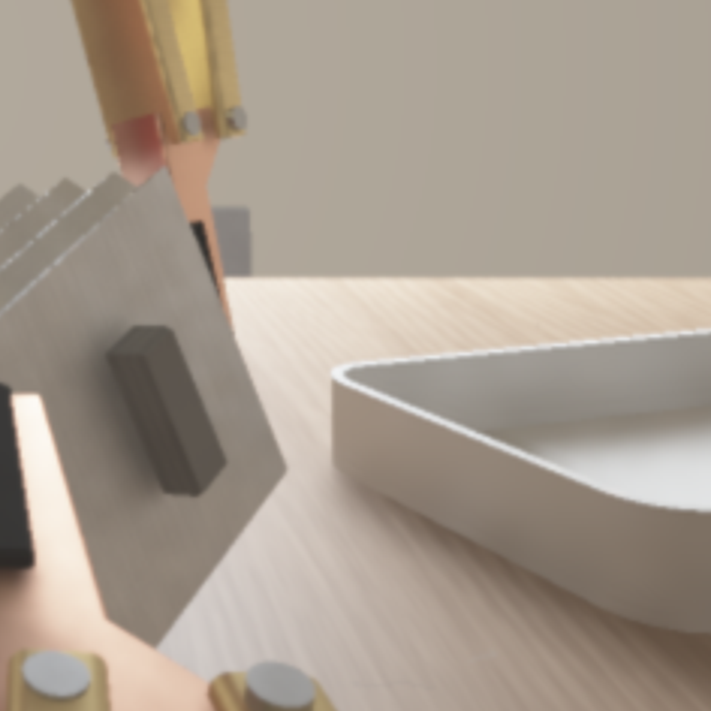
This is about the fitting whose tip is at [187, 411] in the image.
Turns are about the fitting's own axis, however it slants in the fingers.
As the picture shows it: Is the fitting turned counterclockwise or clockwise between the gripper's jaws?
counterclockwise
